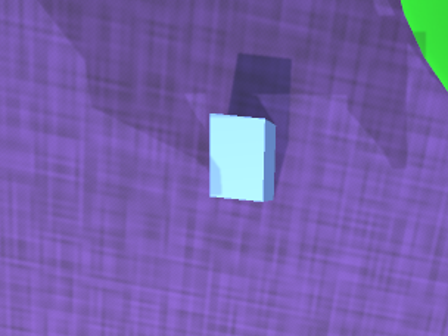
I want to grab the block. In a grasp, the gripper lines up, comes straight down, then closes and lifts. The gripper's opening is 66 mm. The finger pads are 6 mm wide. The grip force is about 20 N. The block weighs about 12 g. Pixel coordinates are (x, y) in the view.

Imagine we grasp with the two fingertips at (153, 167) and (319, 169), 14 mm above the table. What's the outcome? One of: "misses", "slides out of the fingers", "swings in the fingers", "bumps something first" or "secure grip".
secure grip
